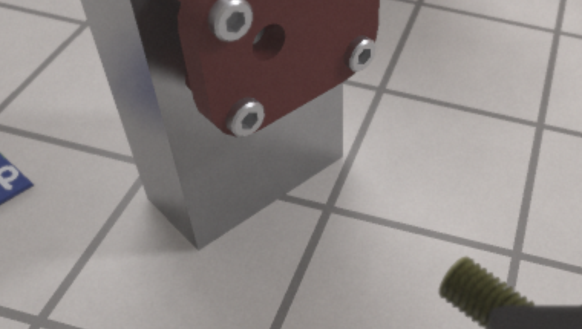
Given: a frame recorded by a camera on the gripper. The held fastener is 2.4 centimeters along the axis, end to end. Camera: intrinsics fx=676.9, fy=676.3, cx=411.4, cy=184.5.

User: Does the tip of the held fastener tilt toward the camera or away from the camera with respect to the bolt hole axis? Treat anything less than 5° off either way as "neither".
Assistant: neither
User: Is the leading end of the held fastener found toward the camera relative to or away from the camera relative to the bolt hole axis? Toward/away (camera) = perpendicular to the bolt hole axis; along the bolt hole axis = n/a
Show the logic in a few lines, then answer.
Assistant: Tip at (453, 276), bolt hole at (269, 42)
Gap along the axis ≈ 50.0 mm
Pushed straight in, it lands at (204, 72)
Its miss has a component of 32.5 px toward the camera
Scale that way ≈ 4.59 px/mm
Offset = 32.5 / 4.59 = 7.1 mm
Answer: Toward
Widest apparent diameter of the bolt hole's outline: 41 px
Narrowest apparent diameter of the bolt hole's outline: 28 px
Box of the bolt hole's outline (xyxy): [252, 23, 285, 61]
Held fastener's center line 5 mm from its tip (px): (487, 300)
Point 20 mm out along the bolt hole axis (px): (355, 106)
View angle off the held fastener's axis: 71°
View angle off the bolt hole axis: 49°
